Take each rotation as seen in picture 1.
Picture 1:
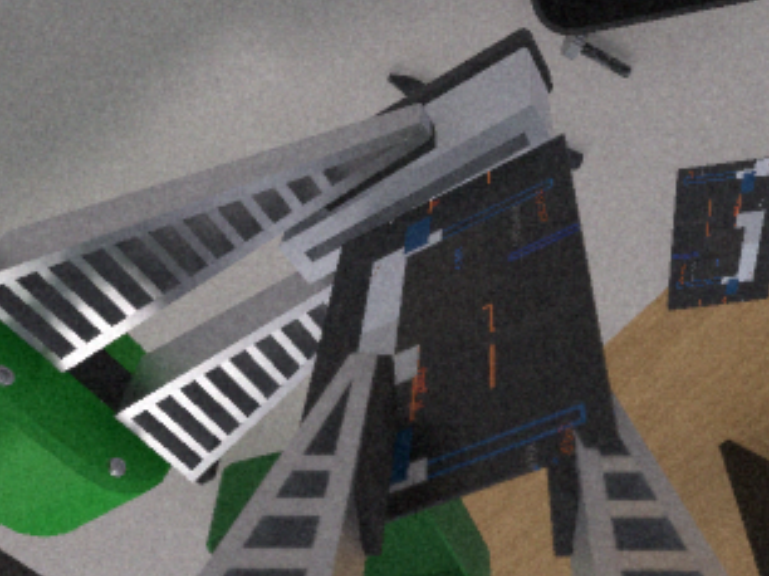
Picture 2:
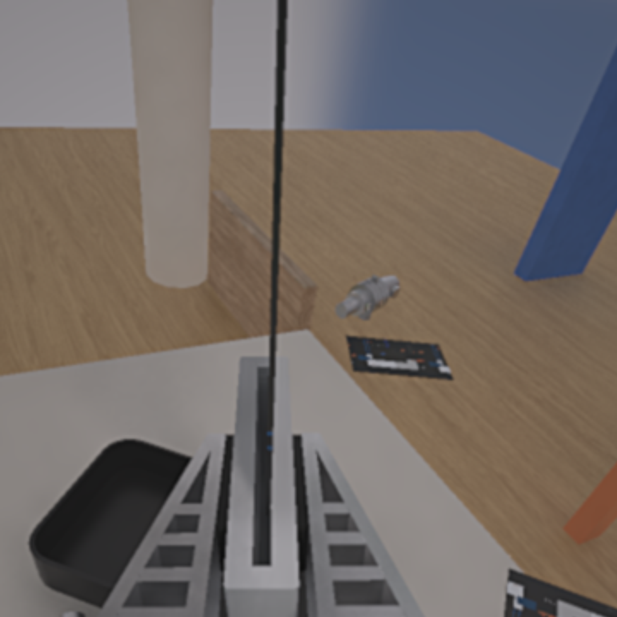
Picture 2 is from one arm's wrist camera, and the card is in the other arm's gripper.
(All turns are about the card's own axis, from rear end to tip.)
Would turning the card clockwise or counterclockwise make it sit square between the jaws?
clockwise

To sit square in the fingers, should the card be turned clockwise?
yes
